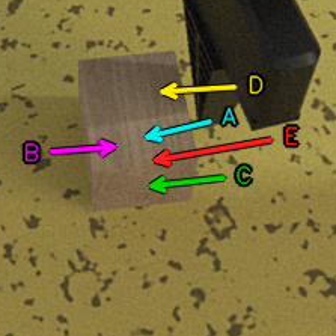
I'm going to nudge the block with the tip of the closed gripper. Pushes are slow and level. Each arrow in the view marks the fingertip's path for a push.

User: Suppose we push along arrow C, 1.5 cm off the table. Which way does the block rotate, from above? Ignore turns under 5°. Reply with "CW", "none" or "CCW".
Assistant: CW
